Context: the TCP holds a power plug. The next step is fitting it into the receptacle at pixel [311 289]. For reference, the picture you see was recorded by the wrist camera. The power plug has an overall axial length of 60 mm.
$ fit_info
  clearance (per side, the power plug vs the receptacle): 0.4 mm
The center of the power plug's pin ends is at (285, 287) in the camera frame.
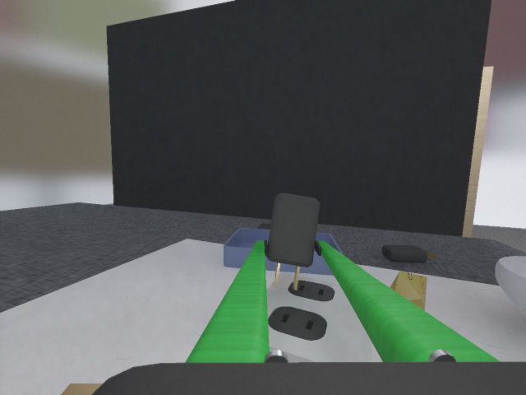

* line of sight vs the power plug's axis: 81.3 degrees
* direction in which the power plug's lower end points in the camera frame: [-0.16, 0.97, -0.20]
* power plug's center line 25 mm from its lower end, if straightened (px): (286, 250)
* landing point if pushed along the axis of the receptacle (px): (284, 290)
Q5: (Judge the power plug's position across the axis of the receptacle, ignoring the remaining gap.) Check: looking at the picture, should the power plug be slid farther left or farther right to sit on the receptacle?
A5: Farther right
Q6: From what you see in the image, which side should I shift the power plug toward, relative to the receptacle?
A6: The right
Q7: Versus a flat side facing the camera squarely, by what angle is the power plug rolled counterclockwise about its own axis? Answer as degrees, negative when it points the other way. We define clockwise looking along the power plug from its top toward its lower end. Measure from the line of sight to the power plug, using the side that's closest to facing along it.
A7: 9.0
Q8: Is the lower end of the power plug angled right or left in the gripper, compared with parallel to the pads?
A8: left
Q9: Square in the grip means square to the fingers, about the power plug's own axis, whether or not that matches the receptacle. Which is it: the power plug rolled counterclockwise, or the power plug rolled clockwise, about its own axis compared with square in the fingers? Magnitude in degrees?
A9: 1.7 degrees counterclockwise
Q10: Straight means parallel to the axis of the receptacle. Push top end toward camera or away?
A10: toward
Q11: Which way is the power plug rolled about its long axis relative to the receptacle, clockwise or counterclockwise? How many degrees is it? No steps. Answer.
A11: 23.5 degrees counterclockwise
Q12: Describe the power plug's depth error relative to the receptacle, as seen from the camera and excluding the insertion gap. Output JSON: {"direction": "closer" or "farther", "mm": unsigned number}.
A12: {"direction": "closer", "mm": 5}
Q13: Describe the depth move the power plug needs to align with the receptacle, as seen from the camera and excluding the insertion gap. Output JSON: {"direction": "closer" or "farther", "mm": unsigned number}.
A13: {"direction": "farther", "mm": 5}
